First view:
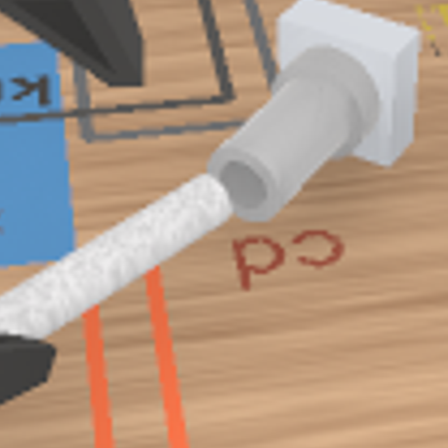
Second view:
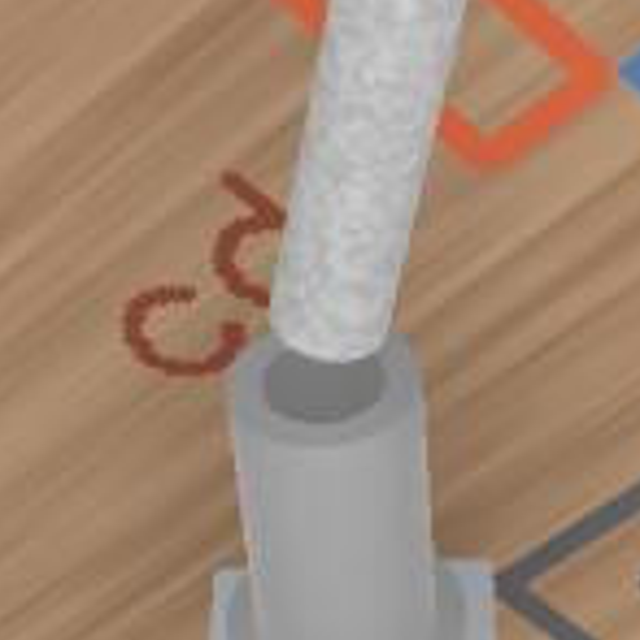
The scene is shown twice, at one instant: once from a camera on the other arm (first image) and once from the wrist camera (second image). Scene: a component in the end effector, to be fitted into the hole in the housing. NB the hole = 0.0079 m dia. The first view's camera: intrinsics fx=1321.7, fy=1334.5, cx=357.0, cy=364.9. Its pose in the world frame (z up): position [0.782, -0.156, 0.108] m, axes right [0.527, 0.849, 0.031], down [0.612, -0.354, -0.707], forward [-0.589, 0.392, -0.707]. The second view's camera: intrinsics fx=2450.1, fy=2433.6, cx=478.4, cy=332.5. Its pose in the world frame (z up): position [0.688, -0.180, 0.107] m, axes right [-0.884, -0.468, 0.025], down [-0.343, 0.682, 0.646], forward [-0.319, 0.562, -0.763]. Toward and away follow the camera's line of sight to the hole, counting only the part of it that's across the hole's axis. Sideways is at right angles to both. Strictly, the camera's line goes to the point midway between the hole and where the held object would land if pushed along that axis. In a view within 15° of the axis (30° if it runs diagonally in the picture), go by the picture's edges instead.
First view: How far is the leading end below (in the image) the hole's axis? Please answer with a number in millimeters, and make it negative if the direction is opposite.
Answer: -2
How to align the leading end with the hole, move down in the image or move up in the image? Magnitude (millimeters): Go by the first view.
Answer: 2 mm down
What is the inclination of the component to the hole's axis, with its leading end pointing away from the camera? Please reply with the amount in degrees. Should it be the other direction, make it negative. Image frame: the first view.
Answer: -9
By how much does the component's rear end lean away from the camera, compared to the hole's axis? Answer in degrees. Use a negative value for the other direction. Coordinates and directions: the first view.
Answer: 9
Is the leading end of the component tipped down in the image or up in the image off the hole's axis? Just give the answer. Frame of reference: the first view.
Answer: down
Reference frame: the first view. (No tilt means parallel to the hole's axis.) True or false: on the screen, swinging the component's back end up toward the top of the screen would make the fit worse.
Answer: True
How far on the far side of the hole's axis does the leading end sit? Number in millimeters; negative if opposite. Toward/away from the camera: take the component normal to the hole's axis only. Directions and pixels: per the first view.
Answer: -1
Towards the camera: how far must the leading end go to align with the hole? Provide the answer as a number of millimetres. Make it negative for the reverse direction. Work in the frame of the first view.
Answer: -1
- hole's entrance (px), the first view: (243, 185)
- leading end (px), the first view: (215, 196)
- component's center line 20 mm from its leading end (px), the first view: (103, 266)
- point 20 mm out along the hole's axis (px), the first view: (162, 266)
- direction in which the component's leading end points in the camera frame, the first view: [0.67, -0.52, 0.53]
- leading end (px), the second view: (326, 326)
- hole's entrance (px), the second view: (323, 381)
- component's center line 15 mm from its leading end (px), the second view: (370, 124)
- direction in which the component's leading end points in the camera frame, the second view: [-0.20, 0.76, 0.62]
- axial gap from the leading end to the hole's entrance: 6 mm
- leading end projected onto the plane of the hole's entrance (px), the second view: (333, 400)
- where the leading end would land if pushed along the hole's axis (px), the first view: (238, 173)
